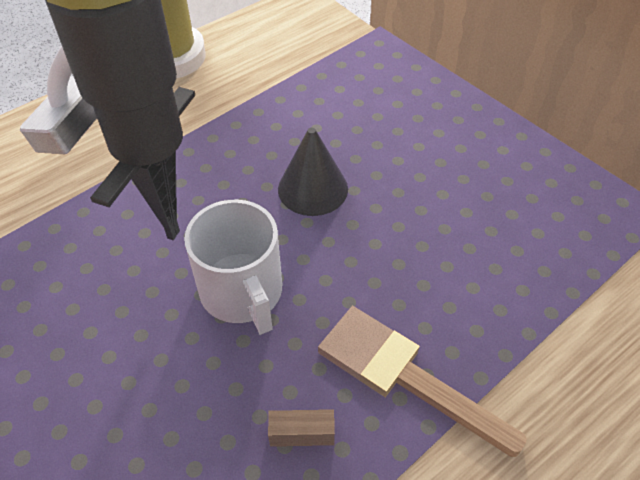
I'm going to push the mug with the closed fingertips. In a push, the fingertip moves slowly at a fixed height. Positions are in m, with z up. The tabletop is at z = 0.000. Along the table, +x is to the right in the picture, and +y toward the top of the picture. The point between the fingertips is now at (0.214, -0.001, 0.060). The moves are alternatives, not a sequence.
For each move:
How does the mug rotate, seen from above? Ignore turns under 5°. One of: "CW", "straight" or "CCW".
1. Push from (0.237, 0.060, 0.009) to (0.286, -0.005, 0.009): CW
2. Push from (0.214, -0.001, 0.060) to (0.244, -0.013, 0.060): straight
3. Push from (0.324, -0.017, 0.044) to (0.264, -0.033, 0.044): CW
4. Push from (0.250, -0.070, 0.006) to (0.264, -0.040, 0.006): straight
